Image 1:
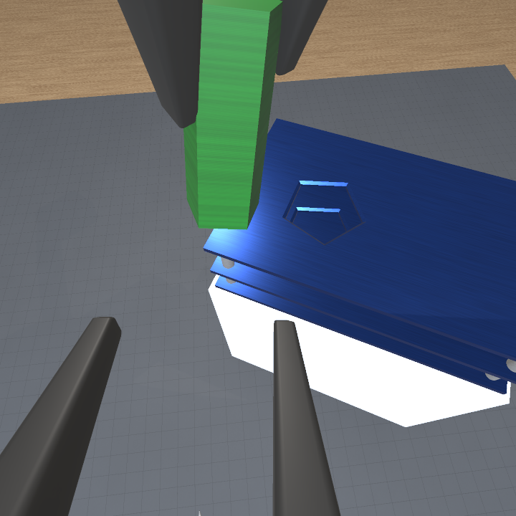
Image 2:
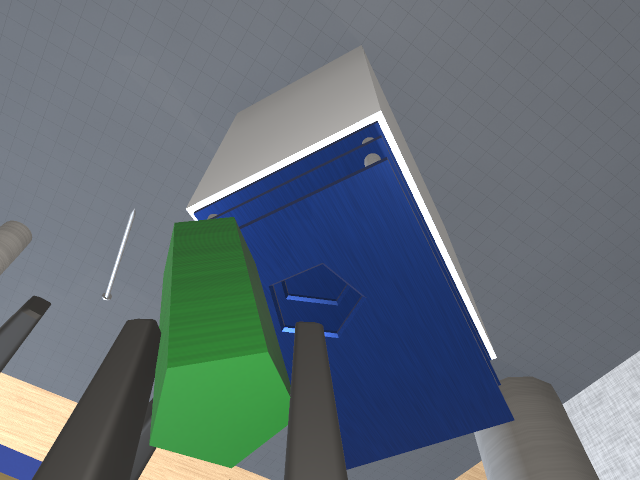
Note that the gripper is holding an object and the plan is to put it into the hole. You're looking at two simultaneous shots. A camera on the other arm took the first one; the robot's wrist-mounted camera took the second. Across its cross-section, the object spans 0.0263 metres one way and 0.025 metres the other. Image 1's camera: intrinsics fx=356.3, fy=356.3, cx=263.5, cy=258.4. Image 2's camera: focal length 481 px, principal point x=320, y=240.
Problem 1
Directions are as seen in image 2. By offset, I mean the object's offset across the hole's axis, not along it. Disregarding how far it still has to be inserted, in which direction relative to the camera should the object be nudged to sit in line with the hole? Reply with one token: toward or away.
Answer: away
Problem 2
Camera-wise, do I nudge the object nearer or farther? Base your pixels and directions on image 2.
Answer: farther
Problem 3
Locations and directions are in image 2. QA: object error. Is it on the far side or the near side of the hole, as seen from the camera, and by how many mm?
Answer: Near side, 14 mm
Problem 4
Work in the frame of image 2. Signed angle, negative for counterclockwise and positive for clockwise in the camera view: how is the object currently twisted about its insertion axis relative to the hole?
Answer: 28°
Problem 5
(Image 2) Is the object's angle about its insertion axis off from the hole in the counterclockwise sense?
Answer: No.
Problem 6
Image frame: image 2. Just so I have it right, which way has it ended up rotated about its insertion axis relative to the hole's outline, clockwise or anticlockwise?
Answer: Clockwise
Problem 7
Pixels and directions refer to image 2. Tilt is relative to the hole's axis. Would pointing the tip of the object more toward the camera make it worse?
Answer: No
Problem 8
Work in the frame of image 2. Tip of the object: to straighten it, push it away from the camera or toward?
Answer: Toward
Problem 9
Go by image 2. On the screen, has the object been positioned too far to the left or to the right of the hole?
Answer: It has been positioned too far to the left.
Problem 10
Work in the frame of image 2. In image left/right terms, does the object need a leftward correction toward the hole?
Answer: No
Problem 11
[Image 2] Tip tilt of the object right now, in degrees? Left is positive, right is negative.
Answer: +14°
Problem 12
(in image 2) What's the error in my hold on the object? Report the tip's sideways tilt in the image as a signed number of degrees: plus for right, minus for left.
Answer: -14°
